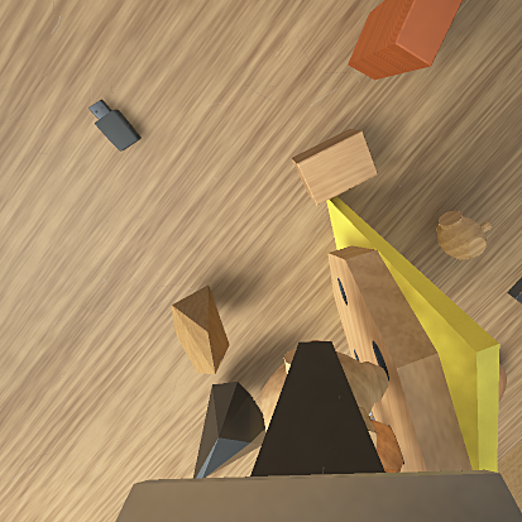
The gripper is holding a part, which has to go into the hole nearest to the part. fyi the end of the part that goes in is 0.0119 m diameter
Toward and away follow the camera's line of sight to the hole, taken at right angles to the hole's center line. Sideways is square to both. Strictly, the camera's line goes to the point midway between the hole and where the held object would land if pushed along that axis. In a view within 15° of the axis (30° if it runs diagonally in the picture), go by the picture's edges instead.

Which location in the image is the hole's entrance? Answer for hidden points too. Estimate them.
(380, 360)

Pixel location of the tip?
(384, 376)

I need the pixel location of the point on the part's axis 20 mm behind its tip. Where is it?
(326, 395)

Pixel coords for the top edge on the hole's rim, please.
(373, 342)

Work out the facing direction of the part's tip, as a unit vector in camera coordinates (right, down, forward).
[0.96, -0.19, 0.22]

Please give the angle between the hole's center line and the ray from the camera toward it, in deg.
80°

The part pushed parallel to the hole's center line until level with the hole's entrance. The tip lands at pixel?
(391, 374)

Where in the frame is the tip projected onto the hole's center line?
(373, 363)

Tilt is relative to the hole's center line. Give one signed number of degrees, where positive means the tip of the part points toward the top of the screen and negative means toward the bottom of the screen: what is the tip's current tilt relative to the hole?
-2

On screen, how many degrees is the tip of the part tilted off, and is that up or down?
2°, down

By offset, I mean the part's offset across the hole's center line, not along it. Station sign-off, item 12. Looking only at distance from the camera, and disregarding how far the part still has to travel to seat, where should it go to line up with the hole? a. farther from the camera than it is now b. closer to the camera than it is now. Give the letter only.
a

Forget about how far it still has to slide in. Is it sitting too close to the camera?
Yes

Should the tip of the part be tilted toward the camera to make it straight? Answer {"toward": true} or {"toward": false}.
{"toward": true}

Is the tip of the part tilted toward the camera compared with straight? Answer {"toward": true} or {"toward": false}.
{"toward": false}

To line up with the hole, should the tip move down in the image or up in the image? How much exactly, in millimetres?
up, 5.1 mm
